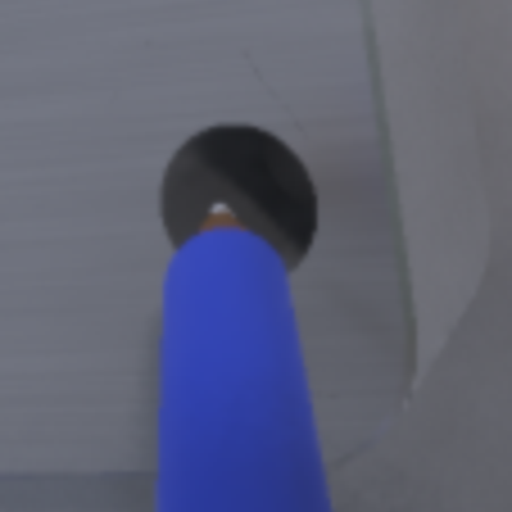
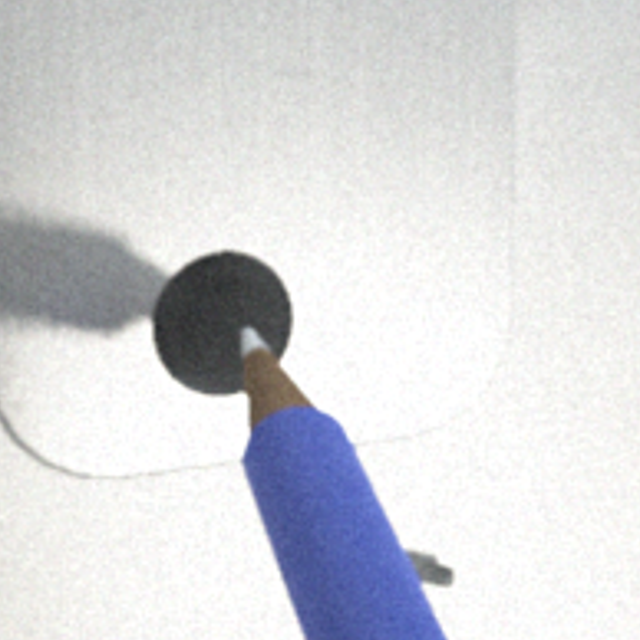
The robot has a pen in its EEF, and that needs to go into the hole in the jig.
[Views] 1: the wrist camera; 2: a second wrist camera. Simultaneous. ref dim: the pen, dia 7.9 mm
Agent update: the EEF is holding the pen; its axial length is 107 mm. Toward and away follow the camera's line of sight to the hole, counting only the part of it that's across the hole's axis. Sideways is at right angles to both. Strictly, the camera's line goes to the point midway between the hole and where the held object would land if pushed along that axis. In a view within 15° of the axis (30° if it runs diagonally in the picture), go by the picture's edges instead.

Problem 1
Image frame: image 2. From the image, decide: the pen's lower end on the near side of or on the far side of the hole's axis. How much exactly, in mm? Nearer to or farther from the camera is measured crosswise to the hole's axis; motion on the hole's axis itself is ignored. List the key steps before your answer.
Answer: Image 2: leading end at (247, 332), hole at (224, 325)
Image 1: leading end at (219, 208), hole at (237, 206)
Let g be the gap along the axis, d the offset away from image 2's camera, and s the offset downward in image 2
s ≈ -0.4 mm
In image 2 it looks 1.9 mm out along the axis: 0.36 g + 0.93 d + 0.01 s = 1.9
In image 1 it looks 1.2 mm out along the axis: 0.37 g - 0.83 d - 0.43 s = 1.2
Solving: g = 3.9 mm, d = 0.5 mm
Answer: far side, 0.5 mm

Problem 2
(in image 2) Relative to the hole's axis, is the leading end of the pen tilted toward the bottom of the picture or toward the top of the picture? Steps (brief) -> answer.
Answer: Leading end at (247, 332)
30 mm back along its center line: (347, 575)
If it were straight, that would be at (410, 425)
The difference has a component of 164.5 px toward the bottom of the picture
At about 16.35 px/mm, that's 164.5 / 16.35 = 10.1 mm
Its back end leans asin(10.1 / 30) = 20° that way, so its leading end points toward the top of the picture
Answer: up
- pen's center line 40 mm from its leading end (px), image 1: (239, 458)
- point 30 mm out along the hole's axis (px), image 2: (373, 412)
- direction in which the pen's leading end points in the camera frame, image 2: [-0.38, -0.52, 0.76]
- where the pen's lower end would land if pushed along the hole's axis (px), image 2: (232, 323)
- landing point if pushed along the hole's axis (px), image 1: (236, 197)
